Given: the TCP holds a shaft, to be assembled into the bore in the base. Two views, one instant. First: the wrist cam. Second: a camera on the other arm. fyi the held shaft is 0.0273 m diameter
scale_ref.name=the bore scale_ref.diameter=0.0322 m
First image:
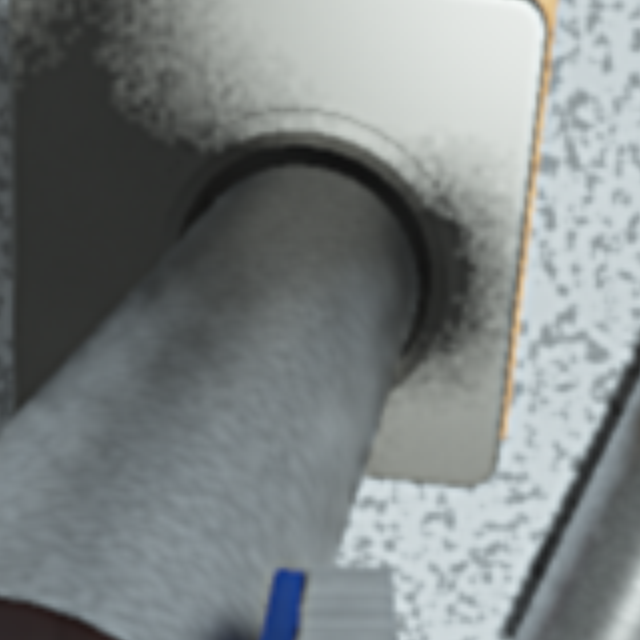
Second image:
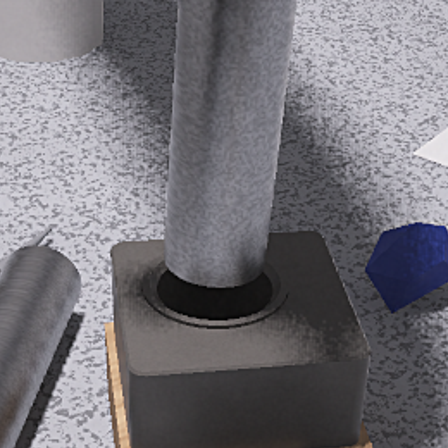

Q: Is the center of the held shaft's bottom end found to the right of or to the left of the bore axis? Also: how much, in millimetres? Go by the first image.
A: Right, 0.9 mm
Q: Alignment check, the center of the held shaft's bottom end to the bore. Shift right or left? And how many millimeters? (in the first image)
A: Left, 0.9 mm
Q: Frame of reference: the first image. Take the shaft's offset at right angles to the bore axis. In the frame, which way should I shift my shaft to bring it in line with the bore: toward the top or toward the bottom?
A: bottom
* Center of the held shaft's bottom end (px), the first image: (304, 282)
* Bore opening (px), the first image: (303, 279)
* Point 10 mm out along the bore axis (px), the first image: (297, 298)
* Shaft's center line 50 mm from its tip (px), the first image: (232, 406)
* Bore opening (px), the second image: (215, 282)
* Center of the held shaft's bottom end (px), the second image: (214, 259)
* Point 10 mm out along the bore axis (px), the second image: (216, 251)
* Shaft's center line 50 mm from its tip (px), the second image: (230, 83)
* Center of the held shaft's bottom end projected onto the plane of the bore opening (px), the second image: (213, 285)
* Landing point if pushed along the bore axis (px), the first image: (309, 266)
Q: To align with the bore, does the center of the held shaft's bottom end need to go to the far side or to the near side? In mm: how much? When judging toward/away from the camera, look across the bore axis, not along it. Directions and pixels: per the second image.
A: Far side, 1.8 mm
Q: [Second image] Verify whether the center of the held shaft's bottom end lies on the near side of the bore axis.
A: Yes
